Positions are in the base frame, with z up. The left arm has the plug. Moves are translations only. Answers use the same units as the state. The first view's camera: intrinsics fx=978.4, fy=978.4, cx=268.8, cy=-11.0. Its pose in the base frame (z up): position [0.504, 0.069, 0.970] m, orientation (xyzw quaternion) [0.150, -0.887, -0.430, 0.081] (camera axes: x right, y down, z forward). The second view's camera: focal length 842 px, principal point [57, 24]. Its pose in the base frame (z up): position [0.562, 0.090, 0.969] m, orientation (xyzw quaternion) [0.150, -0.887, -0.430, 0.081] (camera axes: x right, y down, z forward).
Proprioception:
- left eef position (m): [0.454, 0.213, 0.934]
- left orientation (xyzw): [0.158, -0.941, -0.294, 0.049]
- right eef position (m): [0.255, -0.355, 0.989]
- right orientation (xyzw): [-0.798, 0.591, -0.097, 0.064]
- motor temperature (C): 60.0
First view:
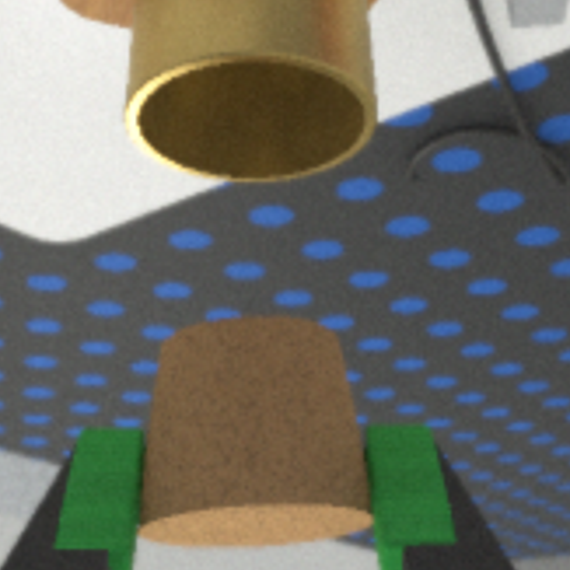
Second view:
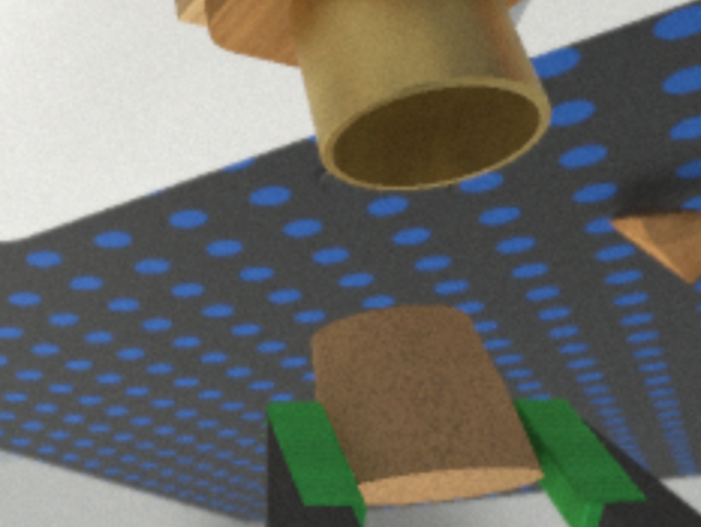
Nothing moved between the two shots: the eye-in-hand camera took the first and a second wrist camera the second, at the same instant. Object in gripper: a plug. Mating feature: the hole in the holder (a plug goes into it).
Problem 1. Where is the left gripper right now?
[0.454, 0.213, 0.934]
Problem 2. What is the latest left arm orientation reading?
[0.158, -0.941, -0.294, 0.049]
